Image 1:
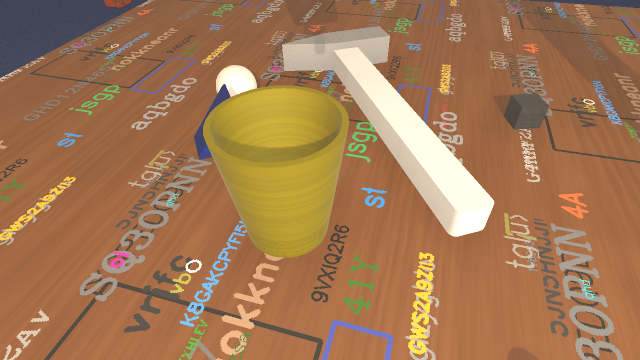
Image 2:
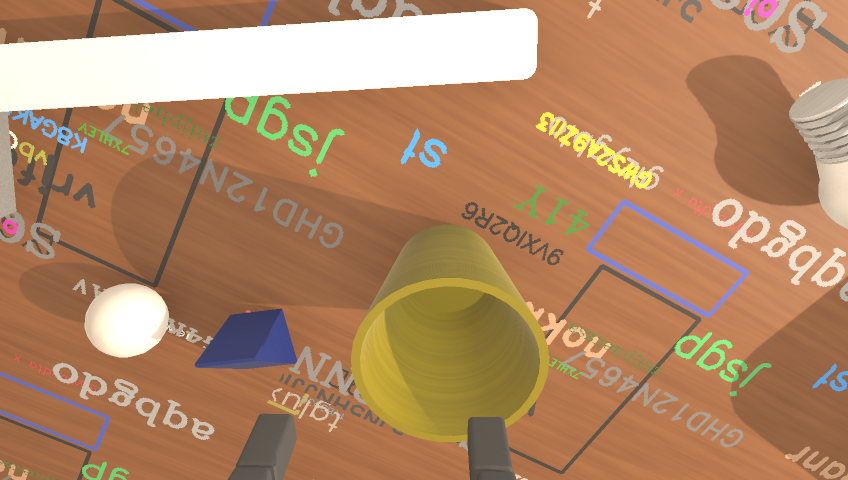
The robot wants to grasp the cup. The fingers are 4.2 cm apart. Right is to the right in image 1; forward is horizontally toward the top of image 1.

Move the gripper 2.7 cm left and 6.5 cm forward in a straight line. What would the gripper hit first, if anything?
Nothing
